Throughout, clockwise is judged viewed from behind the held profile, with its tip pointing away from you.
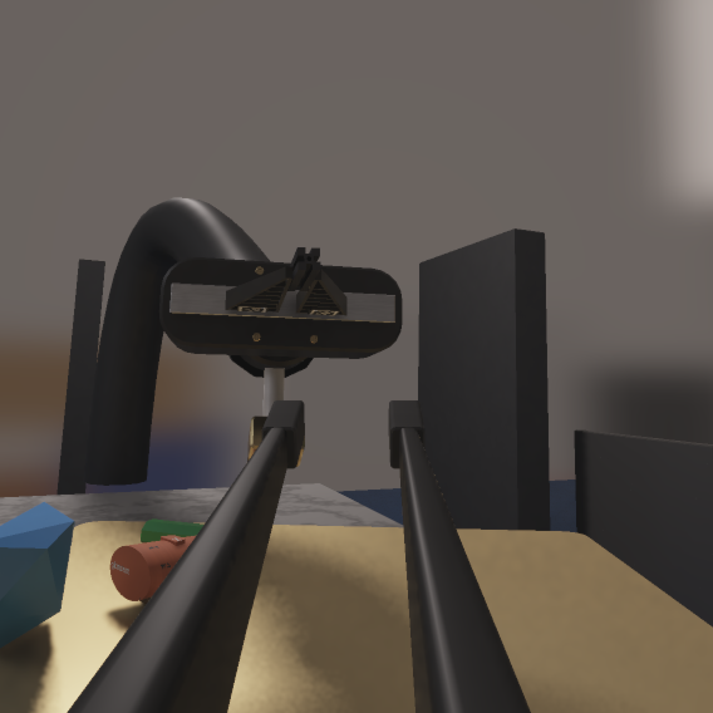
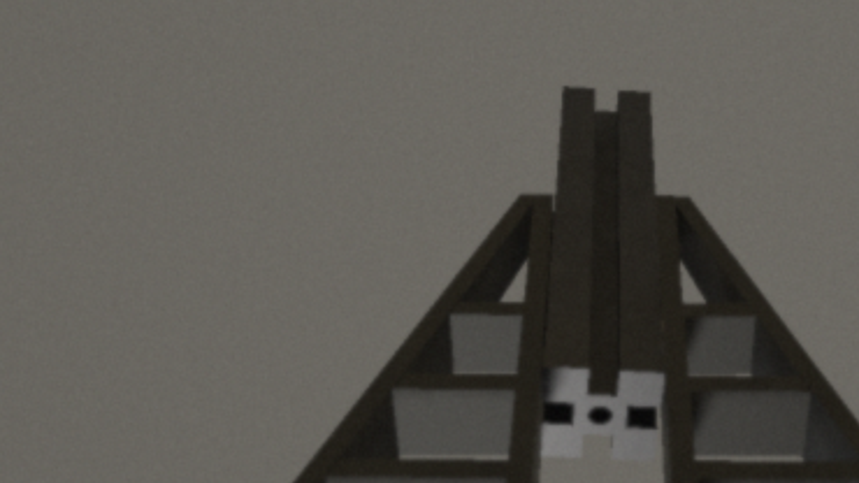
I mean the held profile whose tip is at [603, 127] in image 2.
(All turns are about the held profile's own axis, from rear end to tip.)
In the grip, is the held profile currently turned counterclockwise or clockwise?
clockwise
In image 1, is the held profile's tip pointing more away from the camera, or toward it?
toward
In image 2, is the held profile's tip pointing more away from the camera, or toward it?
away
